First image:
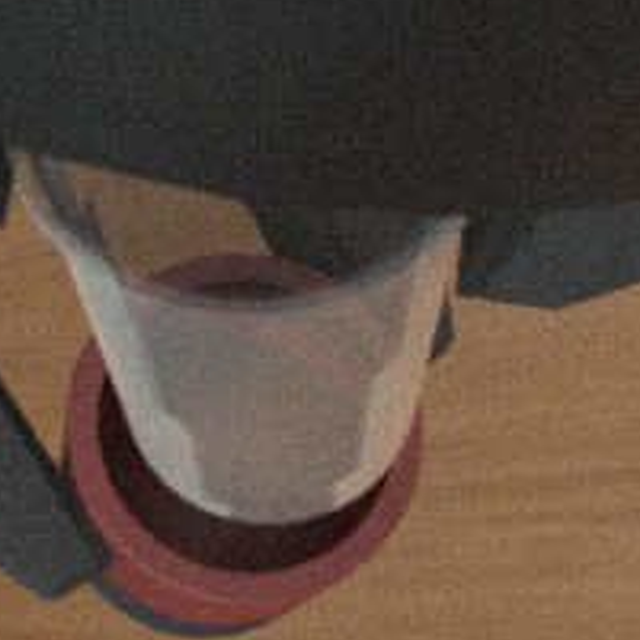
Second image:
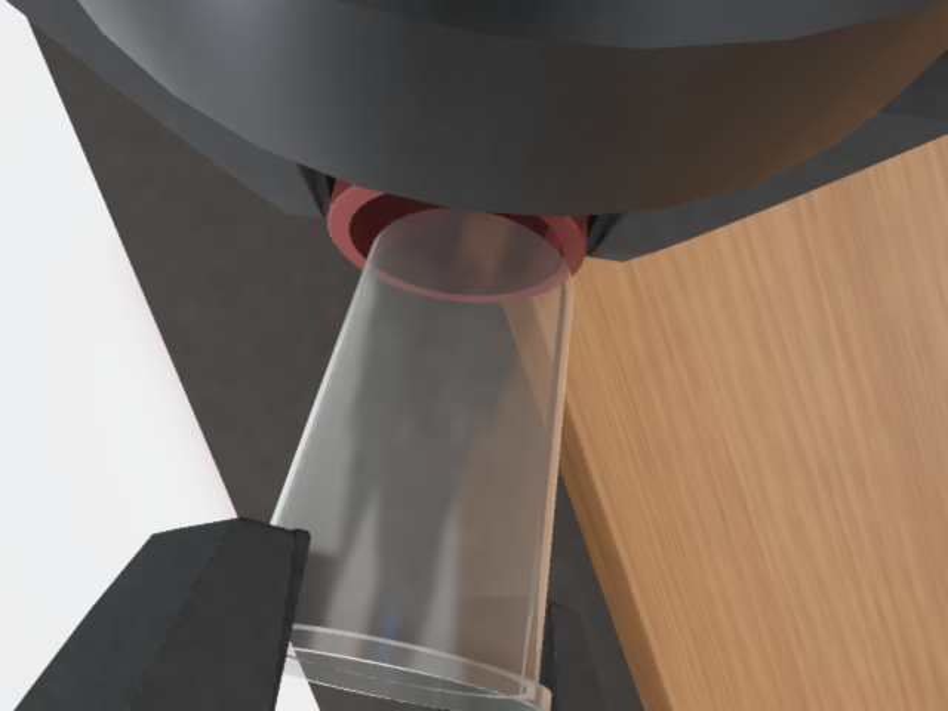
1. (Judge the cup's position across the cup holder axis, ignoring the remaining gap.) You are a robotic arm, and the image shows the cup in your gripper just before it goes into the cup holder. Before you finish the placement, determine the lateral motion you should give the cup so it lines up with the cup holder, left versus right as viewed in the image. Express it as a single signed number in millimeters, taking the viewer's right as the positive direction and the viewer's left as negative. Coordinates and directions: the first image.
-1.5 mm

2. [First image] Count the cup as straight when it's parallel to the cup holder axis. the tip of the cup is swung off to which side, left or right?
right

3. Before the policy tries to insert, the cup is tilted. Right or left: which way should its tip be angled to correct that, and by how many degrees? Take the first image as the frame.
Left, 11 degrees

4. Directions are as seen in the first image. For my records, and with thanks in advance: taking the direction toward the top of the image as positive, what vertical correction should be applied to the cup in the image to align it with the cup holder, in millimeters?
-3.0 mm

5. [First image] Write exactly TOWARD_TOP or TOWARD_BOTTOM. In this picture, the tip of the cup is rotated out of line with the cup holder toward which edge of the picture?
TOWARD_BOTTOM

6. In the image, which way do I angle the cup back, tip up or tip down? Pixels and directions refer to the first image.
Tip up

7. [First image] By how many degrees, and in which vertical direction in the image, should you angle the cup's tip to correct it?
7° up
